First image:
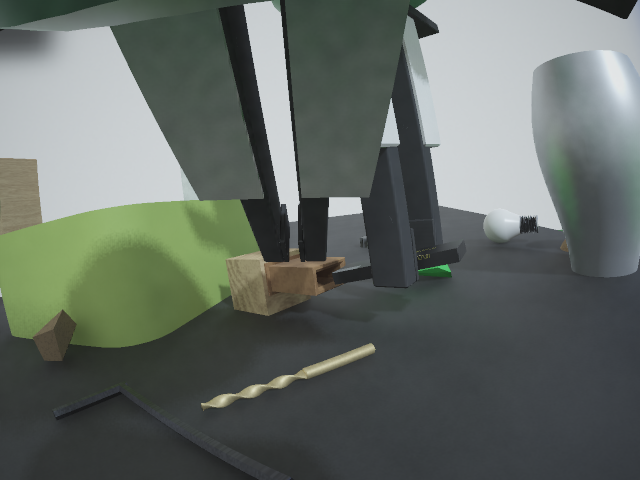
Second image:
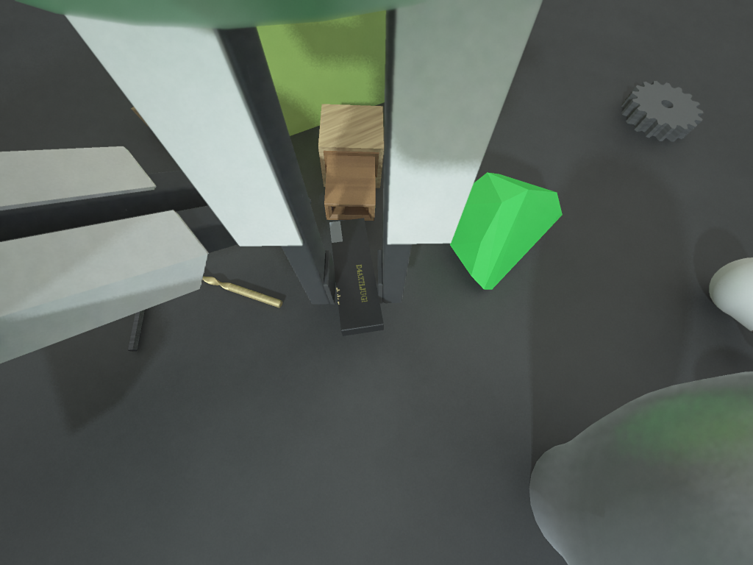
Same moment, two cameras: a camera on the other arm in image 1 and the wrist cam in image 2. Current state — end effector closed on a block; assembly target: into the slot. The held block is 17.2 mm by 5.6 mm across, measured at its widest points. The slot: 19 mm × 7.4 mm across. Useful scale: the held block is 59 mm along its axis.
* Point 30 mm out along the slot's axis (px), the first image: [383, 277]
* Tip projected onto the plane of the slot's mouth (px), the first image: [329, 273]
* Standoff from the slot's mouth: 7.6 mm
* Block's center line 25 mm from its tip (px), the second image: [353, 263]
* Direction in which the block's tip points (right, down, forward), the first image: [-0.79, 0.21, 0.57]
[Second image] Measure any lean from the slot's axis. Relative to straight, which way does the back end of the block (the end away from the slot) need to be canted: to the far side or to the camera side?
Far side
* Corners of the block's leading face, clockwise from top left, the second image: [329, 222], [364, 217], [364, 225], [330, 229]
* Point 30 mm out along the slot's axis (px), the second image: [348, 264]
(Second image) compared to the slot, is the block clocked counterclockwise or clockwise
counterclockwise
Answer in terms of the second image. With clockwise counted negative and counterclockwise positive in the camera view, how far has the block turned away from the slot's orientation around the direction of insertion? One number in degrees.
+4°
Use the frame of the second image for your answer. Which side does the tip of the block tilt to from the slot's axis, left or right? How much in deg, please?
7 degrees left
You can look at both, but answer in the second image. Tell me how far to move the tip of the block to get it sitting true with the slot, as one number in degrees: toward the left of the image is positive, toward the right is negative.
-7°
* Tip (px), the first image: [341, 273]
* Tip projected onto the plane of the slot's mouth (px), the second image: [347, 211]
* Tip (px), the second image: [347, 223]
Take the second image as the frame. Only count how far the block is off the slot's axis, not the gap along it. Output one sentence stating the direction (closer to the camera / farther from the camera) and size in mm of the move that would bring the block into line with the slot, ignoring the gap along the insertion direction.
Move it 1.4 mm farther from the camera.
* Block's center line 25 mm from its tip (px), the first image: [388, 264]
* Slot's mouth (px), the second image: [350, 212]
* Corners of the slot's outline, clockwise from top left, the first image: [318, 272], [342, 264], [343, 278], [320, 287]
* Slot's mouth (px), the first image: [331, 275]
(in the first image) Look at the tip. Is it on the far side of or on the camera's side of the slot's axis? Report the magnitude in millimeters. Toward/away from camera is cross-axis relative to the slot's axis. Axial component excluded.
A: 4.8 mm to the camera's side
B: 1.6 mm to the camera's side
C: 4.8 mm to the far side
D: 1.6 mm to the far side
B
